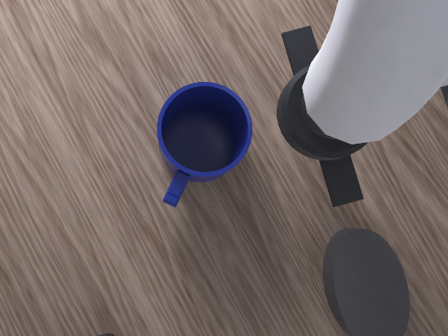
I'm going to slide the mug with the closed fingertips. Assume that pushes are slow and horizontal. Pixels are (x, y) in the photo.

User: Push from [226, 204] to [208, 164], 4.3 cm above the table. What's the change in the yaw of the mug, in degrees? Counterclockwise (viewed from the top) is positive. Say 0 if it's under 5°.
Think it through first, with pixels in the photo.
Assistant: In the photo, it goes mostly up.
The center of mass is at [198, 142].
The push's line passes through the center of mass.
Pushing up, through the center of mass, slides it with almost no turn.
Answer: 0
